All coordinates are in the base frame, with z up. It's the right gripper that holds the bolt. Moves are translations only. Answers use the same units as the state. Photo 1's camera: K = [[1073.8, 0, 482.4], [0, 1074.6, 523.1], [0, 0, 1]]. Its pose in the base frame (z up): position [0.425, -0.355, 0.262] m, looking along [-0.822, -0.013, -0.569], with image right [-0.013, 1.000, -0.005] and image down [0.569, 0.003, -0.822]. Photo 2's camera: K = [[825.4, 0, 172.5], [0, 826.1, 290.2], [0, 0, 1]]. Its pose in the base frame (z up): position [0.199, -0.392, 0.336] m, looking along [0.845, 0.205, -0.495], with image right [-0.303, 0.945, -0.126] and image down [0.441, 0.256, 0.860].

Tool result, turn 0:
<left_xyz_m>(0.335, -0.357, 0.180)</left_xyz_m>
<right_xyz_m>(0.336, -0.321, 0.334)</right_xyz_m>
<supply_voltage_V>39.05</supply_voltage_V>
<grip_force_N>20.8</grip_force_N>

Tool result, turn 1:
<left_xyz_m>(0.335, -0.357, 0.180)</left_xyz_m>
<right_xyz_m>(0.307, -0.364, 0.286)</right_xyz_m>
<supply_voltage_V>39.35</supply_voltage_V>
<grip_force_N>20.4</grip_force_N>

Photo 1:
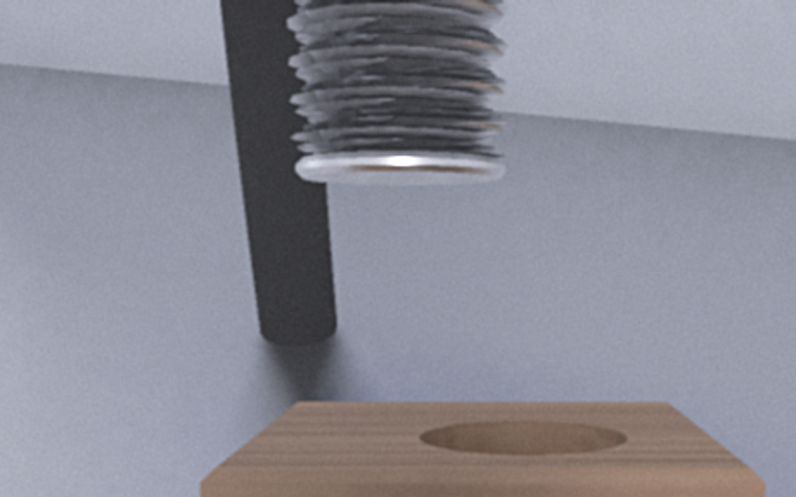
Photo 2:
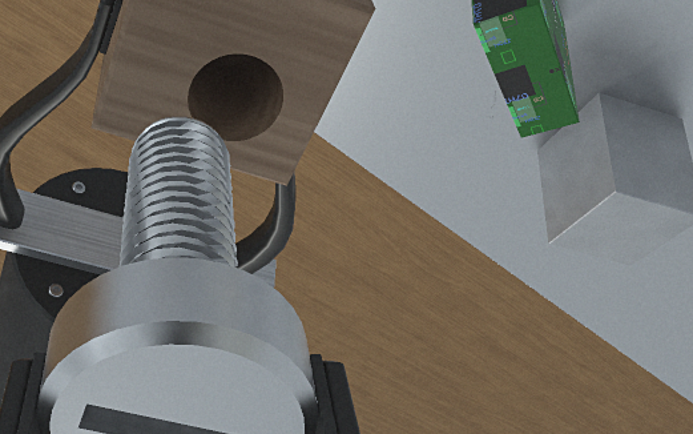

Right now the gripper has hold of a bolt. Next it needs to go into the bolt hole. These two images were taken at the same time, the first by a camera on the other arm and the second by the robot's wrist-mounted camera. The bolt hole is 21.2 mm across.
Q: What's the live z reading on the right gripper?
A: 0.286

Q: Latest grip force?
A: 20.4 N

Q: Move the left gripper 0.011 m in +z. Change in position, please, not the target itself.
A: (0.000, 0.000, 0.011)
